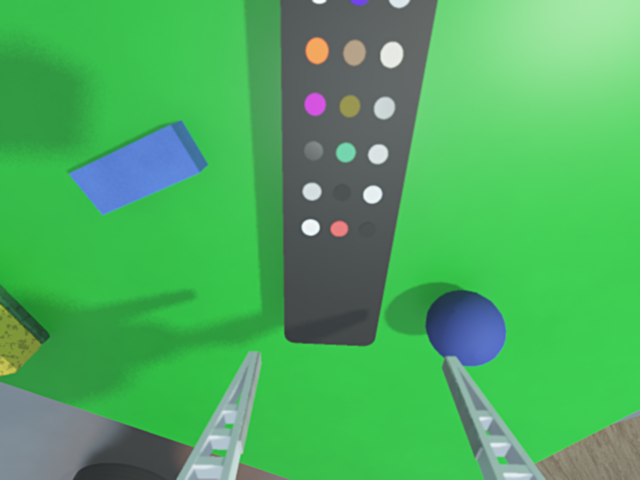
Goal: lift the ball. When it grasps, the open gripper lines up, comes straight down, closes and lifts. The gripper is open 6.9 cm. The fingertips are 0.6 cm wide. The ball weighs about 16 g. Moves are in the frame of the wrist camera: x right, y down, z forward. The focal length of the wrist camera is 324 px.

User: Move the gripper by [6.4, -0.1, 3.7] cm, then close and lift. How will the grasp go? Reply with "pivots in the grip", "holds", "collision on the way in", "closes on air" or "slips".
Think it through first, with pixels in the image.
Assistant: Open fingertips: [405, 328] and [544, 332]
Their height above the table: 2.2 cm
Way in: clear.
The fingers overlap it by 1.5 cm from their tips.
Width at the pads: 3.5 cm
Once gripped, the pads press on it about 10° from head-on.
Weight: about 16 g
Center of mass: [463, 327], 0.1 cm horizontally from the middle of where it's gripped
The pads can hold that.
Answer: holds
